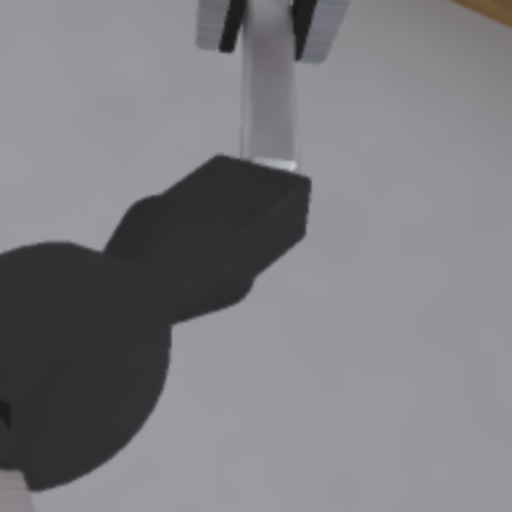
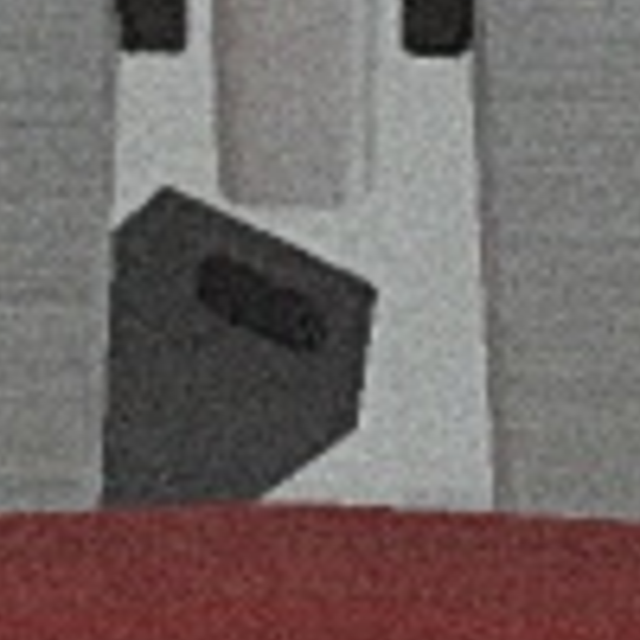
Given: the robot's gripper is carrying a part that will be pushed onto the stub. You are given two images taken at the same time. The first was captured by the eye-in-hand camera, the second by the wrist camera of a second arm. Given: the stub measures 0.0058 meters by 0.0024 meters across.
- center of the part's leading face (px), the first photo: (261, 194)
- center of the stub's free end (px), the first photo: (270, 172)
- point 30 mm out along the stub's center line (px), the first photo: (274, 362)
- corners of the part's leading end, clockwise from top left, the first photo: (217, 151), (314, 176), (306, 239), (212, 211)
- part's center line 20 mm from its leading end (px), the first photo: (146, 282)
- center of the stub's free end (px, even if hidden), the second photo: (295, 186)
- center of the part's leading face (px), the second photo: (261, 304)
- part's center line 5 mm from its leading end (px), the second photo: (198, 355)
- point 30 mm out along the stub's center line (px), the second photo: (296, 514)
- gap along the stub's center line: 6.7 mm
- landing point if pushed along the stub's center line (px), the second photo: (259, 223)
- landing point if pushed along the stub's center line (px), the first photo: (260, 157)
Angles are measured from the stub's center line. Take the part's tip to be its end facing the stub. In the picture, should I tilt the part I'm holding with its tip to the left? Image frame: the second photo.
Yes
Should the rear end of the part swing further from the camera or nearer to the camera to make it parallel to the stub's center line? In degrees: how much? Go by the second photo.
0°
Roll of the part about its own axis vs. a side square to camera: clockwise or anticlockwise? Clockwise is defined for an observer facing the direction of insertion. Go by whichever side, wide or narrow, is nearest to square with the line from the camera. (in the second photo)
clockwise
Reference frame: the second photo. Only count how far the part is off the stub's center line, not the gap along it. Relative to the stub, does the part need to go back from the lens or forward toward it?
Back from the lens, 1.5 mm.
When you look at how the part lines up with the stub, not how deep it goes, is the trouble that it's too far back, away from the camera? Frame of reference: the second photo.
No
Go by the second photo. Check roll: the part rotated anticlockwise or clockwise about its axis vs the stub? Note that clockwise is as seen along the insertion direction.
anticlockwise
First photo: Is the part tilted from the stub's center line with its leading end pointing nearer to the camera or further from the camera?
further
